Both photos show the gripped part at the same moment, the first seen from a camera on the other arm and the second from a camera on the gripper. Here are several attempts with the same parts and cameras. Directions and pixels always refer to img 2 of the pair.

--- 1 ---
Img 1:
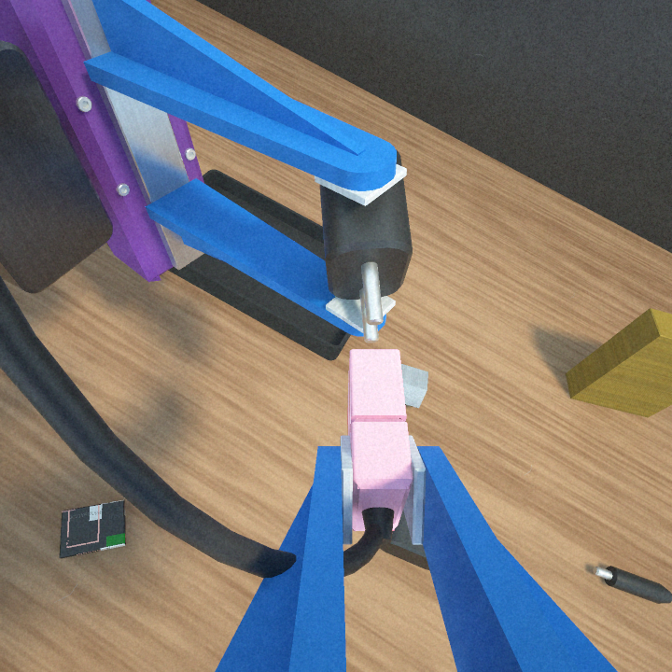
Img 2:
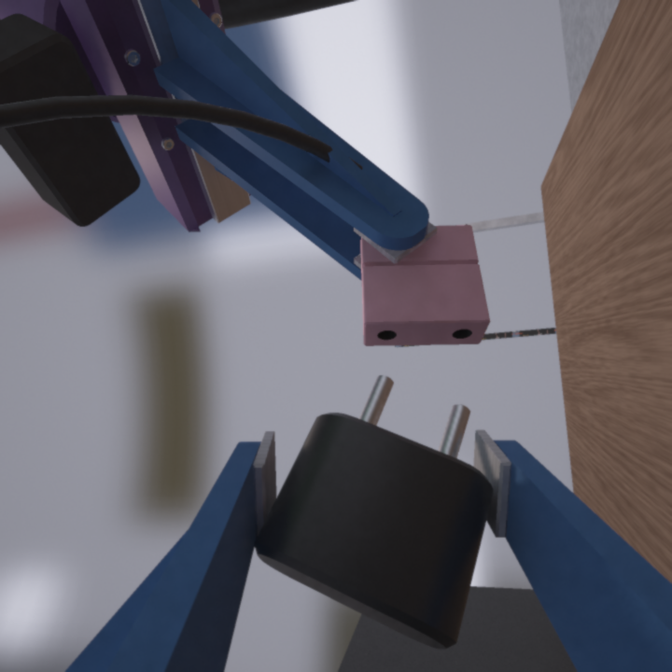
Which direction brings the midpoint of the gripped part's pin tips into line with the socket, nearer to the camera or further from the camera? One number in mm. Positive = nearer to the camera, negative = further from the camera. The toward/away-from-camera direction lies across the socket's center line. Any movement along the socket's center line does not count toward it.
1
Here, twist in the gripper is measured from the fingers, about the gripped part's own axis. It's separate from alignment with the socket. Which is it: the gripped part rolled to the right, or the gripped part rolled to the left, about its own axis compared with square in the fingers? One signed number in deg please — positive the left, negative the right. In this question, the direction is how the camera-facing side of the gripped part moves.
-1
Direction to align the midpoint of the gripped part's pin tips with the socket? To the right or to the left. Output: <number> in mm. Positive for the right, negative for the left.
2
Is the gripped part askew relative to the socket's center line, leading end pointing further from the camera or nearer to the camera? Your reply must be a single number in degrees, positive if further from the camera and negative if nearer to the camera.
9
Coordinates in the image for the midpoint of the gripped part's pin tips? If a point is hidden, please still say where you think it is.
[423, 393]
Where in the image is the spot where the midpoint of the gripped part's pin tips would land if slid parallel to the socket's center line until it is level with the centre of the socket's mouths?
[417, 337]
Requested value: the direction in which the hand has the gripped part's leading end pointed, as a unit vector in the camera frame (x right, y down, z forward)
[0.40, -0.76, 0.51]

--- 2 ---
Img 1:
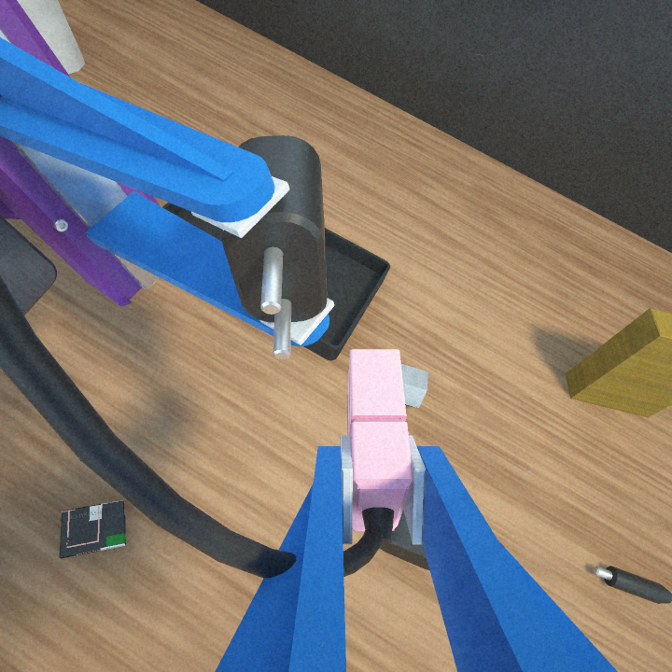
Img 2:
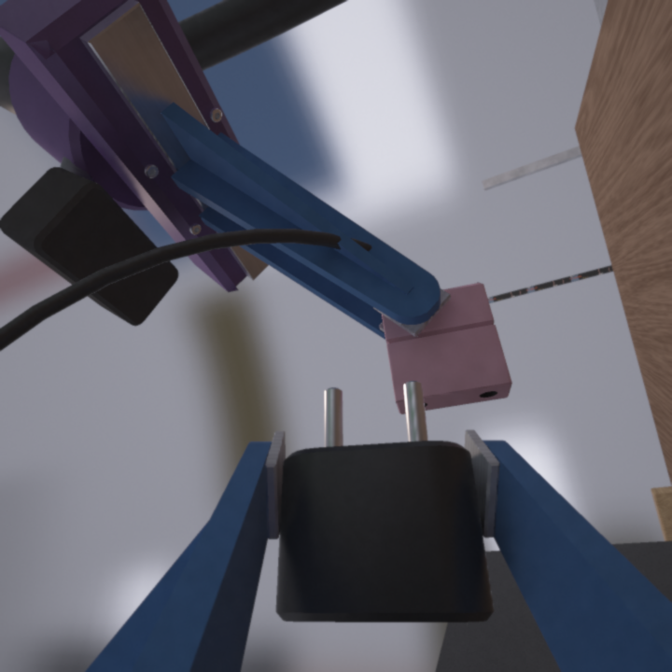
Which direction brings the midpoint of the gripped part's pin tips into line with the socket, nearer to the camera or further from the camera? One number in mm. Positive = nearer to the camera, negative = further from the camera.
-22
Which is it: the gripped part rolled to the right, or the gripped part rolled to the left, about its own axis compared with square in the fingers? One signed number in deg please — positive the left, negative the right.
12
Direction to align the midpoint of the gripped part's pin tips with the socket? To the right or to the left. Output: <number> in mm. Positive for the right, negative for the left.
19
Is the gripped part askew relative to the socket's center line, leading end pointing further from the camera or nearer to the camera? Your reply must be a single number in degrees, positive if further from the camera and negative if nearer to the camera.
2
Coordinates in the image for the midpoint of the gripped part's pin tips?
[372, 386]
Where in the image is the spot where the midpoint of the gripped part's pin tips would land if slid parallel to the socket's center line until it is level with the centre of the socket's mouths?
[372, 382]
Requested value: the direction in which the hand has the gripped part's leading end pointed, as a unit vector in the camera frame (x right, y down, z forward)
[-0.01, -0.87, 0.49]

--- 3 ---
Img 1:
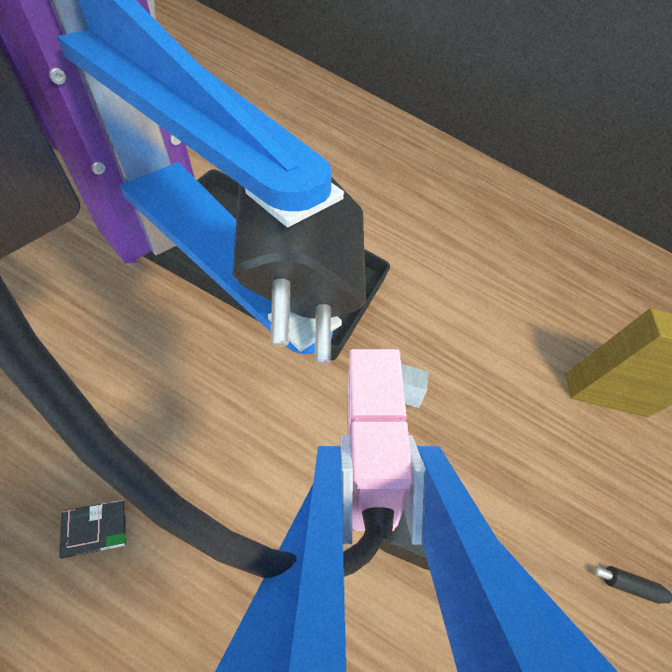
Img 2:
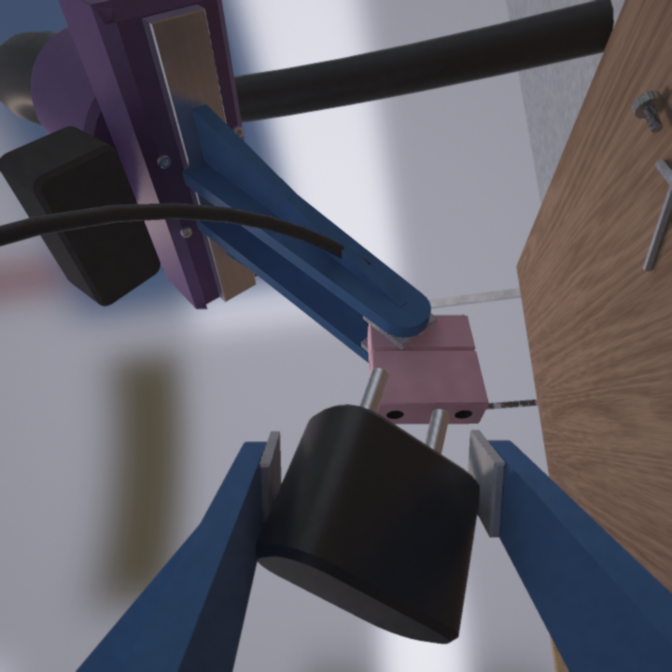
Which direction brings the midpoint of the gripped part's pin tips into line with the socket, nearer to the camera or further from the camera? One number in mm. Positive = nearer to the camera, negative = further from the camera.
-19
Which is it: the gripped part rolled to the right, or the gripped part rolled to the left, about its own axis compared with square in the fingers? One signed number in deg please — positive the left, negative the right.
-31
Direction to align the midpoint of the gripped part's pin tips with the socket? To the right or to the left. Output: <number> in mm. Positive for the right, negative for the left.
4
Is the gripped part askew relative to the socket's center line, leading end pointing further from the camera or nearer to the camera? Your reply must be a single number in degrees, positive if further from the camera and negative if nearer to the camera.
5
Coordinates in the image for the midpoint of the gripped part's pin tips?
[411, 392]
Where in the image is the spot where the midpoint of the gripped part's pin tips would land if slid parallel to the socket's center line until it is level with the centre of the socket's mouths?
[410, 379]
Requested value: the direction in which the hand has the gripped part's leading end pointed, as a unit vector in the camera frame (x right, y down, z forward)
[0.33, -0.73, 0.60]

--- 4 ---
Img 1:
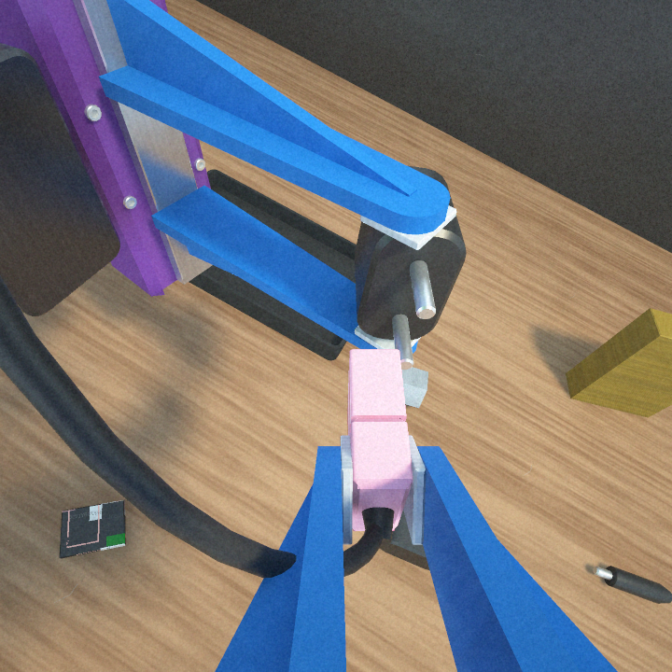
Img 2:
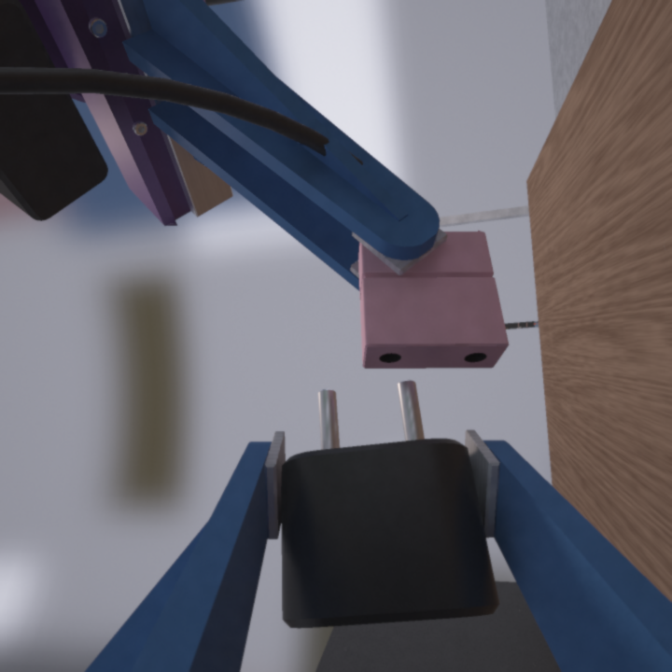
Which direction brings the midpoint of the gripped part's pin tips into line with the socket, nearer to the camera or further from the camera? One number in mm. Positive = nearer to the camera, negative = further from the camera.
8
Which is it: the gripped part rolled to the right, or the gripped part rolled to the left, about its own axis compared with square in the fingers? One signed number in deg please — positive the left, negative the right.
8
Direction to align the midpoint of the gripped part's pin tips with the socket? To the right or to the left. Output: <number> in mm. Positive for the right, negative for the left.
16
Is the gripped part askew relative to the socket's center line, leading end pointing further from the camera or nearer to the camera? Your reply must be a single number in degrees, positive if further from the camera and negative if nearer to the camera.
-1
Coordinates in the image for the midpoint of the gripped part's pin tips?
[366, 386]
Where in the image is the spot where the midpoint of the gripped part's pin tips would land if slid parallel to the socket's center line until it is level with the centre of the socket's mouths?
[365, 376]
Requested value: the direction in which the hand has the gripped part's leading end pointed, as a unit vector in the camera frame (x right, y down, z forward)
[-0.07, -0.87, 0.48]

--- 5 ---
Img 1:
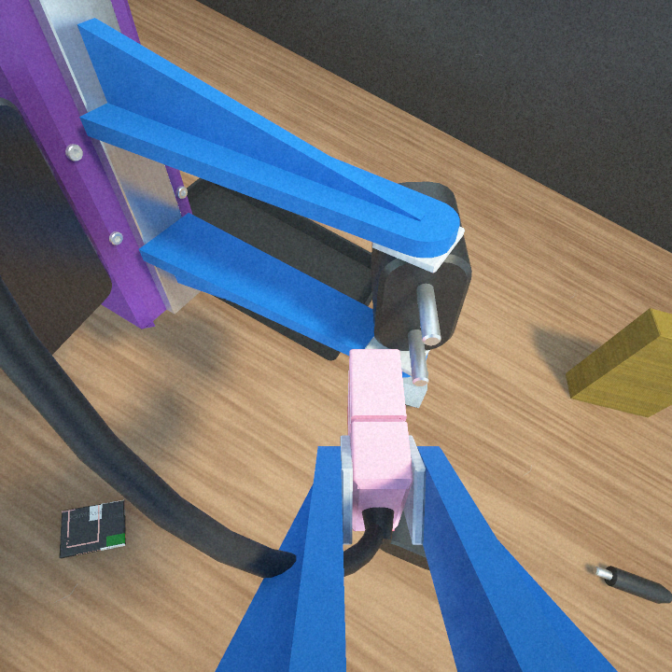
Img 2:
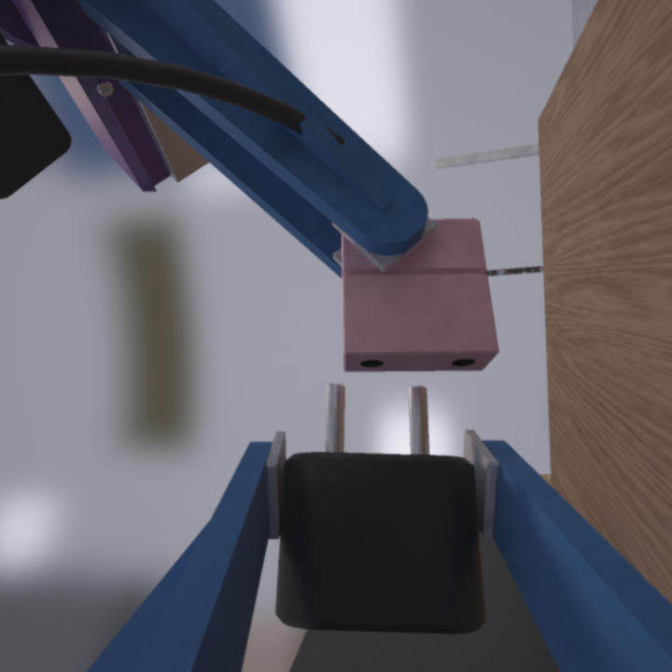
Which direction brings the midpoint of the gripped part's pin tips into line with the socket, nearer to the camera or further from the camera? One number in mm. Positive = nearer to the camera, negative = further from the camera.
12
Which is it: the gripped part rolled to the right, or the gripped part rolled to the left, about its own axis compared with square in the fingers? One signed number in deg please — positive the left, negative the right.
0
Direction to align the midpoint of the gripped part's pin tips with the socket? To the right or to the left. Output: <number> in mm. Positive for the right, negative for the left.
9
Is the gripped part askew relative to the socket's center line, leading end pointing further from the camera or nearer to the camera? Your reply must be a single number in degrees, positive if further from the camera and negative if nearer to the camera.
0
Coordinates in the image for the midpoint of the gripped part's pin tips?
[376, 386]
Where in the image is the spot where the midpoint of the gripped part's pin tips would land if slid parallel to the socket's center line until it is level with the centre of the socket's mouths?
[376, 382]
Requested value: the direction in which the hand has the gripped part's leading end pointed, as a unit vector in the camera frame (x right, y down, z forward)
[0.03, -0.93, 0.37]
